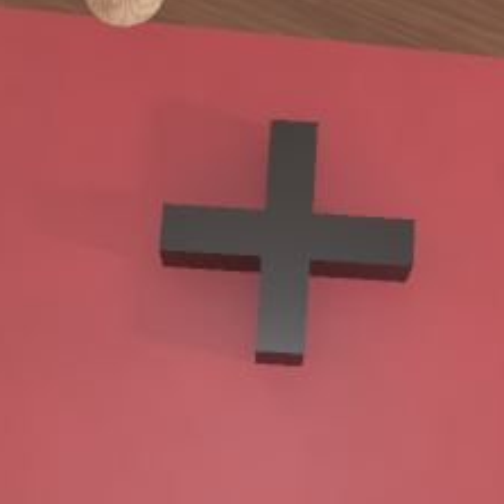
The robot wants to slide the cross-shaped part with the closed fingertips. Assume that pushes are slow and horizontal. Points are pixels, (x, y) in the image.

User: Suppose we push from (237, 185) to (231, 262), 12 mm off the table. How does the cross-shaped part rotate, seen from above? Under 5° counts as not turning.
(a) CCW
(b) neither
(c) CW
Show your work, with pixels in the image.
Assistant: In the image, it goes mostly down.
The center of mass is at (286, 243).
The push's line passes left of the center of mass.
Pushing down, left of the center of mass, turns it counterclockwise.
Answer: a
